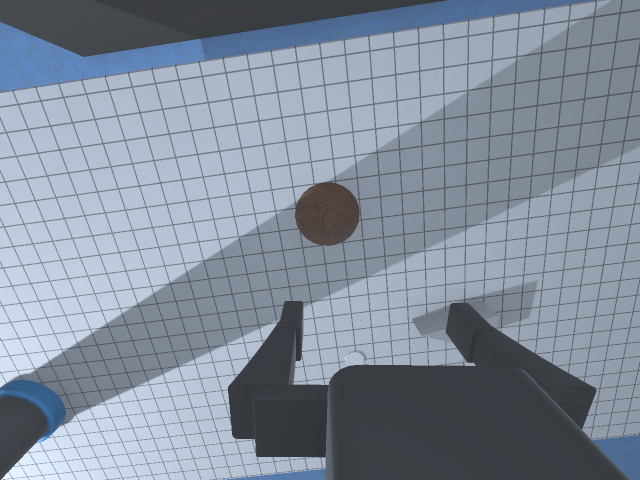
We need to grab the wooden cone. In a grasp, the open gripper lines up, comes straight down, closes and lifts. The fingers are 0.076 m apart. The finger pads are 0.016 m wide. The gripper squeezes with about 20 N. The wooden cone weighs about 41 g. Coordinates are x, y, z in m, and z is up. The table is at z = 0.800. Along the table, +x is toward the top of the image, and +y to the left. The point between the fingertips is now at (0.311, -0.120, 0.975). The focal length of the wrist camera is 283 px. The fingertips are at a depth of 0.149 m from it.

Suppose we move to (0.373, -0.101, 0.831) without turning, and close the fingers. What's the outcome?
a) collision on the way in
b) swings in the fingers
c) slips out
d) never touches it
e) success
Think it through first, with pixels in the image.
Open fingertips: (290, 175) and (370, 177)
Their height above the table: 0.031 m
Way in: clear.
Between the pads: nothing. They close 0.022 m to the side of it.
Answer: d
